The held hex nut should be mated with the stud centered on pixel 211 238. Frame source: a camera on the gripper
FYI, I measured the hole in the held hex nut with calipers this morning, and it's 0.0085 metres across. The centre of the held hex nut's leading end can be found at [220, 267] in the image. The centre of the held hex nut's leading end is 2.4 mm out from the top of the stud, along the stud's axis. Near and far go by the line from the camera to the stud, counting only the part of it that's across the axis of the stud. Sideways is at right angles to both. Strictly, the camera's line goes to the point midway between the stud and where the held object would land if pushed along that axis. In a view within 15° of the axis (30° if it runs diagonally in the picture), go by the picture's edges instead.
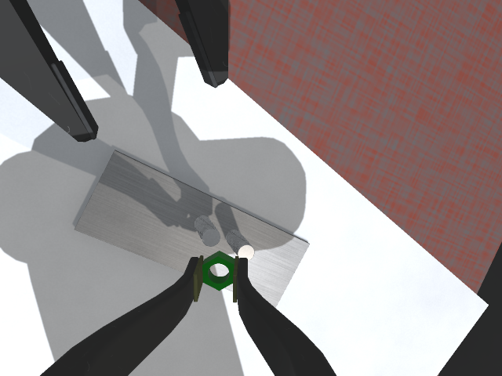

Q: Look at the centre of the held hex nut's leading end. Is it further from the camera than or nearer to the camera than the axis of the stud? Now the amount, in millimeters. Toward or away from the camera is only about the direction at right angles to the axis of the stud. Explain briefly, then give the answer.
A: Leading end at [220, 267], stud at [211, 238]
Gap along the axis ≈ 2.4 mm
Pushed straight on, it lands at [218, 264]
Its miss has a component of 26.7 px further from the camera
Scale that way ≈ 2.19 px/mm
Offset = 26.7 / 2.19 = 12.2 mm
=> 12.2 mm further
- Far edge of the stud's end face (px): [215, 245]
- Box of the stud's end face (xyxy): [202, 229, 220, 246]
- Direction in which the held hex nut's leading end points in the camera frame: [0.01, -0.19, 0.98]
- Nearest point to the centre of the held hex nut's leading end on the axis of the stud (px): [212, 239]
